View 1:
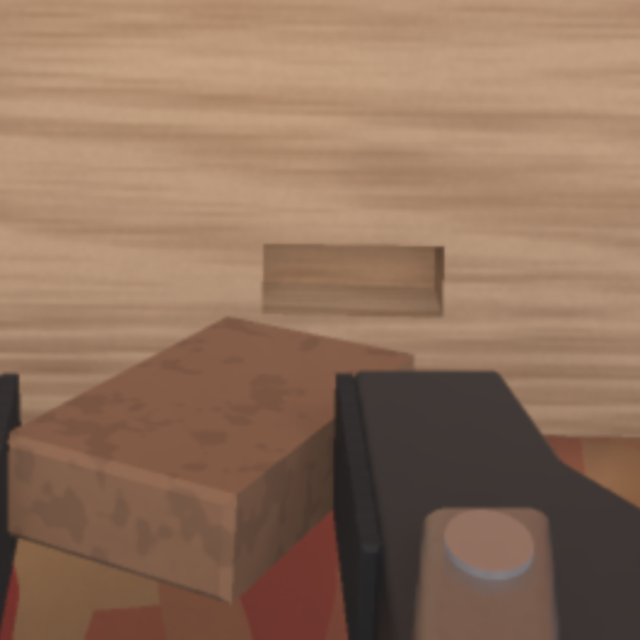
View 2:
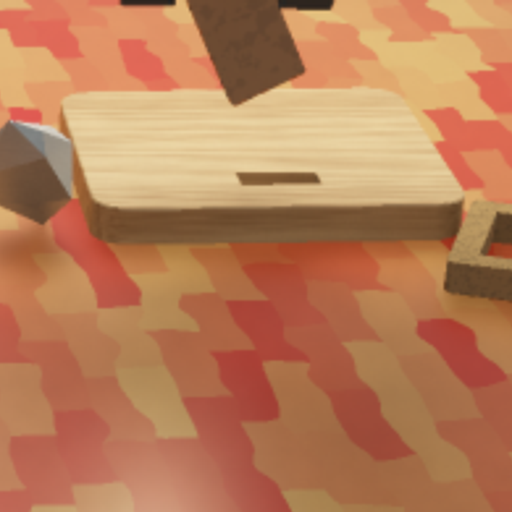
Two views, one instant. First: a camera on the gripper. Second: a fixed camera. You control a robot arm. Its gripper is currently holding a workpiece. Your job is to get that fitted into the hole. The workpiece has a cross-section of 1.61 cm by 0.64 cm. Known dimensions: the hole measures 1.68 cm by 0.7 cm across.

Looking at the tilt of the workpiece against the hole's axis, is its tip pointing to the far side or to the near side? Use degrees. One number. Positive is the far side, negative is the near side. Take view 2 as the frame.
-5
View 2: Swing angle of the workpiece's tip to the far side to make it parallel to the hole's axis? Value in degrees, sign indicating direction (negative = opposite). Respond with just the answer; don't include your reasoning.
5
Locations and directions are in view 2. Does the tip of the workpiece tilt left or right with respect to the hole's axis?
right
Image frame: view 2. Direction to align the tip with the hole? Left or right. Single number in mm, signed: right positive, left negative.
4.0
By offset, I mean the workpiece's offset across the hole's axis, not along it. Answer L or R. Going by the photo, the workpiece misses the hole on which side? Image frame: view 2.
L
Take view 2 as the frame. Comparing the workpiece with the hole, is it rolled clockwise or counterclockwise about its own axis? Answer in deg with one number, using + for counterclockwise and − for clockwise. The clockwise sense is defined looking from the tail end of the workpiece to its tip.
0
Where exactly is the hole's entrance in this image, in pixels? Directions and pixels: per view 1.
[352, 280]
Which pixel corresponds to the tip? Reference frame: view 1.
[318, 372]
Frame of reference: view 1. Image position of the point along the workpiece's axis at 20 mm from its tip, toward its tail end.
[198, 456]
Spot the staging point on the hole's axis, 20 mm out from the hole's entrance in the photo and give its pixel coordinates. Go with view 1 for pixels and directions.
[368, 391]
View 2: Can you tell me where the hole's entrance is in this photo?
[278, 178]
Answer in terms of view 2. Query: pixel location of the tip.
[267, 88]
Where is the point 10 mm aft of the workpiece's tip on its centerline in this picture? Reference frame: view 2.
[249, 43]
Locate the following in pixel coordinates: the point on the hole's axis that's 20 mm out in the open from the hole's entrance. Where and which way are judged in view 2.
[288, 86]
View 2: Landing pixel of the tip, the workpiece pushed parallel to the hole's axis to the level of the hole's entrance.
[258, 176]
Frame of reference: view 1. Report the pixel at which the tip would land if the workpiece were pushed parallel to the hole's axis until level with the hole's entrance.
[311, 268]
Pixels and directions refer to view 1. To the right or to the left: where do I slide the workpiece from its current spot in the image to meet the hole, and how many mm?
To the right, 3.8 mm
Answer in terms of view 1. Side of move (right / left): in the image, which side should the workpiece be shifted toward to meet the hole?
Right
